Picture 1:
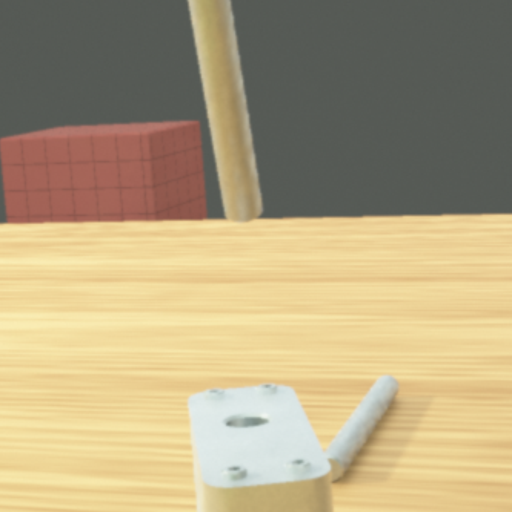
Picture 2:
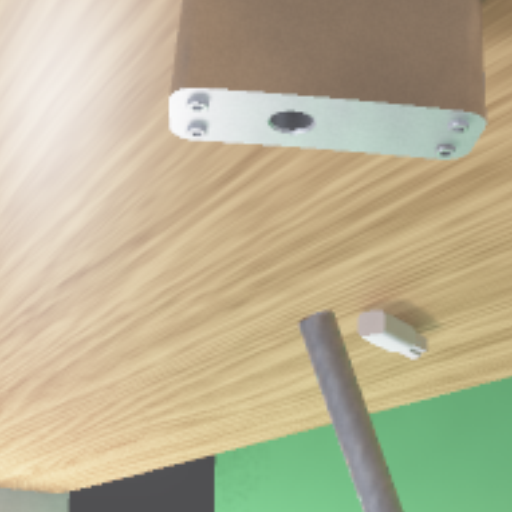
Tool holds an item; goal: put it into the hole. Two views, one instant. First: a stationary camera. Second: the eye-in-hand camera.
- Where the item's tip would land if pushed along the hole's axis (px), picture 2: [321, 120]
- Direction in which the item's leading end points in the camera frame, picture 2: [-0.33, -0.94, 0.05]
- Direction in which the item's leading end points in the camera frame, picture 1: [0.13, 0.86, 0.49]
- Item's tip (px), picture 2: [315, 315]
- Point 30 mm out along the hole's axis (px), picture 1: [235, 264]
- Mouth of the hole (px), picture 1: [247, 420]

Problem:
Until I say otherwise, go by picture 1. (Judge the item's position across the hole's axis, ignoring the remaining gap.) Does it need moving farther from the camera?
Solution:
Yes.

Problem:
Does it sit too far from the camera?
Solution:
No.
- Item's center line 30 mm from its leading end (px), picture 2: [369, 472]
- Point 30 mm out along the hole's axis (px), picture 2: [284, 265]
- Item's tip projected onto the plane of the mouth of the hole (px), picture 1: [260, 427]
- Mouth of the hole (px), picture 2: [291, 122]
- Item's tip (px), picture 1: [244, 214]

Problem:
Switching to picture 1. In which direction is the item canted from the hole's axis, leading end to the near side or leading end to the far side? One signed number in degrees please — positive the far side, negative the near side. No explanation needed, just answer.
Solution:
21
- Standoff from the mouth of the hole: 40.0 mm

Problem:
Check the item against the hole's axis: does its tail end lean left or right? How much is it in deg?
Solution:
Left, 4 degrees

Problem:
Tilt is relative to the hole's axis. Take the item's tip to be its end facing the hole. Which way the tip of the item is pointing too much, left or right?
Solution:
It points too much to the right.

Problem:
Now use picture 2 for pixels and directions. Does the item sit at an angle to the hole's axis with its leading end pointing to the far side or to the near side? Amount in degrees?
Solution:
Near side, 8 degrees

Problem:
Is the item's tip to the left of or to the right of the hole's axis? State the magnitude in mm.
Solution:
Right, 5.8 mm
